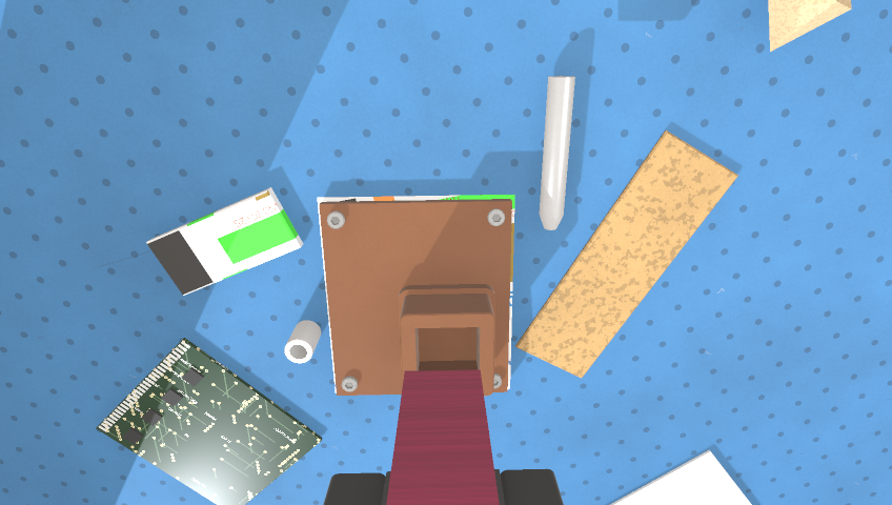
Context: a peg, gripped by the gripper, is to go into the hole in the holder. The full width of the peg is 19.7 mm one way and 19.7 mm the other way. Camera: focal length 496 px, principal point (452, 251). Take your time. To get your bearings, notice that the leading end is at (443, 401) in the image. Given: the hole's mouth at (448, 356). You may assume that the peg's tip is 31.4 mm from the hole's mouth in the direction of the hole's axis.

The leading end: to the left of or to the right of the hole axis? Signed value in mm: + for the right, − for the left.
-1.6
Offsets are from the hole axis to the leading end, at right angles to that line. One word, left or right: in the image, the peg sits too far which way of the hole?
left
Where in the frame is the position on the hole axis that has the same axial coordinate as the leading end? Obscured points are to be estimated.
(449, 414)
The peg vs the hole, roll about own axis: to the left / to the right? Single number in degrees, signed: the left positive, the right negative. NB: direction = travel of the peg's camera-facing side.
0
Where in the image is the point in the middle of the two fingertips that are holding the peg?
(443, 501)
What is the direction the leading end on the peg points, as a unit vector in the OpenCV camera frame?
[-0.02, -0.29, 0.96]
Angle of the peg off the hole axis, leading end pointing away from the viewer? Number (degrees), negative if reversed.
0
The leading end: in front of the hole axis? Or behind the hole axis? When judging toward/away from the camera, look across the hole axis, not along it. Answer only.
In front
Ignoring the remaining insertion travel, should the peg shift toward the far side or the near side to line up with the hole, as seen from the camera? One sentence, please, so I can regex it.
It should shift toward the far side.
